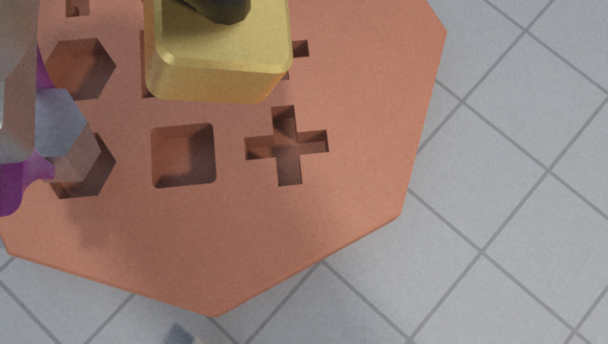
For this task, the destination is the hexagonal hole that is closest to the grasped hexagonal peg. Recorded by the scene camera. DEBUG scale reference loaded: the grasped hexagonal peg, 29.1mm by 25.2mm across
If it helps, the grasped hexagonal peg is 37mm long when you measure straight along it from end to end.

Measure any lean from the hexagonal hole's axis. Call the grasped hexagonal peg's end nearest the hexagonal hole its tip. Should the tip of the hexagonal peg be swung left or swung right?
It should be swung right.
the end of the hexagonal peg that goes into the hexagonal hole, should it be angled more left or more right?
right
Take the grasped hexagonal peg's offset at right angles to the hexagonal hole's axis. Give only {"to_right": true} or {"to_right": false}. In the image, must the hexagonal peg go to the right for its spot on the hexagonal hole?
{"to_right": false}
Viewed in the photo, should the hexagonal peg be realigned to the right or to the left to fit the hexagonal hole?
Left
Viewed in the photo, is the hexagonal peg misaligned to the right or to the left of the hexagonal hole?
Right
